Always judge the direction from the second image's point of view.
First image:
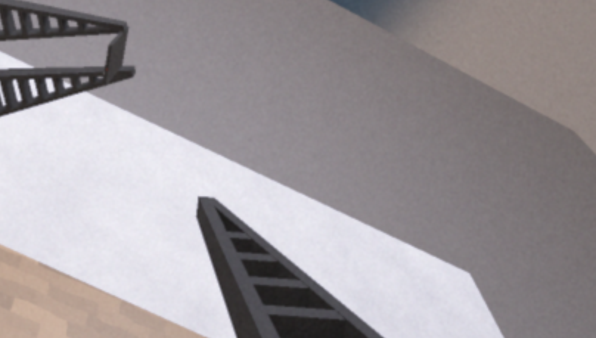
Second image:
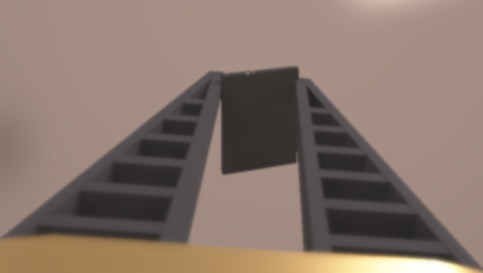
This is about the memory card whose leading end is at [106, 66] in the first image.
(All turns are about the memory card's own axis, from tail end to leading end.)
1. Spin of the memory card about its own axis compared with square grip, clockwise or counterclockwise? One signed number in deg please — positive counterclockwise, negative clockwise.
18
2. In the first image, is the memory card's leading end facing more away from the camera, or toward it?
toward
